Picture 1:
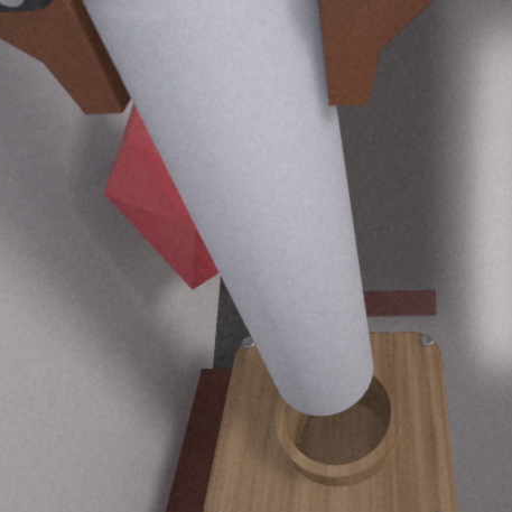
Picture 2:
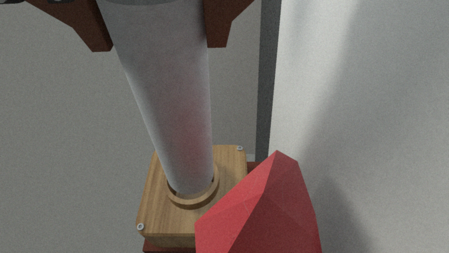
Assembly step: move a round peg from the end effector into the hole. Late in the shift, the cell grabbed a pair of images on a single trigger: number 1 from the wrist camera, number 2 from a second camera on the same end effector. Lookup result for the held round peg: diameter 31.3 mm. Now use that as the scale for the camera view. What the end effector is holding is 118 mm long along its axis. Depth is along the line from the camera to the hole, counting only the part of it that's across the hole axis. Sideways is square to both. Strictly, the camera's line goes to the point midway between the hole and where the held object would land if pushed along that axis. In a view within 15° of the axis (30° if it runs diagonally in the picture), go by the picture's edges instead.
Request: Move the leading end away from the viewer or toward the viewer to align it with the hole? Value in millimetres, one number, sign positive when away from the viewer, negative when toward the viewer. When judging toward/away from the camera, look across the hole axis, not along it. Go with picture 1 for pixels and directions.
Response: -6.8
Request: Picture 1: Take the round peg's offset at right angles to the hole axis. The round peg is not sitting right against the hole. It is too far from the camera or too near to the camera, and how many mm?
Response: Too far from the camera, by 6.8 mm.
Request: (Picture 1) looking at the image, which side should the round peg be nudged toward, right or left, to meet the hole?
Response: right
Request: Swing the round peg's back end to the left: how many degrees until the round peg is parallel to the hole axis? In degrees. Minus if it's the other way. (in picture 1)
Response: -2.2
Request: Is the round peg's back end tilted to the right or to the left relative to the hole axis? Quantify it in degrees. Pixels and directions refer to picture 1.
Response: Left, 2.2°
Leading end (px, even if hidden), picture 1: (325, 371)
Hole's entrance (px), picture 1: (338, 411)
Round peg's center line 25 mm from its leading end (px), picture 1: (312, 329)
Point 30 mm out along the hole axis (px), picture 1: (329, 369)
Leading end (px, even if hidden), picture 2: (190, 173)
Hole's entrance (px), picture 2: (190, 176)
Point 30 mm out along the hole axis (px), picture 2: (184, 155)
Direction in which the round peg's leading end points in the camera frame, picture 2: [-0.01, 0.64, 0.77]
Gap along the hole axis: 16.5 mm
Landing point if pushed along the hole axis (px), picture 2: (193, 184)
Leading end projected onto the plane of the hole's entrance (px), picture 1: (330, 394)
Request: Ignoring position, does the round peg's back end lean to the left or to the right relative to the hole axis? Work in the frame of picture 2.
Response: Right
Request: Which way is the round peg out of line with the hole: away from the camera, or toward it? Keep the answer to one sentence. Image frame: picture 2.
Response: It is out of line toward the camera.
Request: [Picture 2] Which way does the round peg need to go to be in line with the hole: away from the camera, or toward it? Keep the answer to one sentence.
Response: It needs to go away from the camera.
